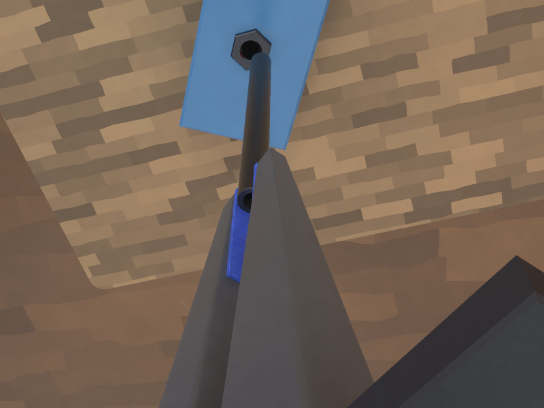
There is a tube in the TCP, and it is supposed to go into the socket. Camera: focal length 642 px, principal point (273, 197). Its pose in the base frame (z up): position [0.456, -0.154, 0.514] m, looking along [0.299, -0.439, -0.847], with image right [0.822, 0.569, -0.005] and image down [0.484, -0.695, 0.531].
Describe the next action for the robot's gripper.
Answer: Shift the tube 4.5 mm to the left and 4.9 mm further from the camera. Then push it straight in.
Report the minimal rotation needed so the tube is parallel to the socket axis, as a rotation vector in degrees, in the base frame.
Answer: [0, 0, 0]
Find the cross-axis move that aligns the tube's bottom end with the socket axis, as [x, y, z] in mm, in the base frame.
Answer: [-1.5, -6.5, 0.0]
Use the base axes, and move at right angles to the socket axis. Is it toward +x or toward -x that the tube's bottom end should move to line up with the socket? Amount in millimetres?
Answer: -x, 1.5 mm
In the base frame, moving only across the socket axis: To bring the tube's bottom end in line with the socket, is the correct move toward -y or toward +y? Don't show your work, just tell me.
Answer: -y
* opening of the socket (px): (250, 51)
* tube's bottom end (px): (260, 62)
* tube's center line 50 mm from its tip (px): (257, 116)
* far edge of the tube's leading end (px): (260, 72)
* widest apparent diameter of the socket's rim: 19 px
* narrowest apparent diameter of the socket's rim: 19 px
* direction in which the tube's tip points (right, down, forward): [0.01, -0.53, 0.85]
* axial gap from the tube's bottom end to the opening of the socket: 25.9 mm
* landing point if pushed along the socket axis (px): (262, 40)
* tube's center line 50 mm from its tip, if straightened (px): (257, 116)
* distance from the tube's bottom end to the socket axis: 6.6 mm
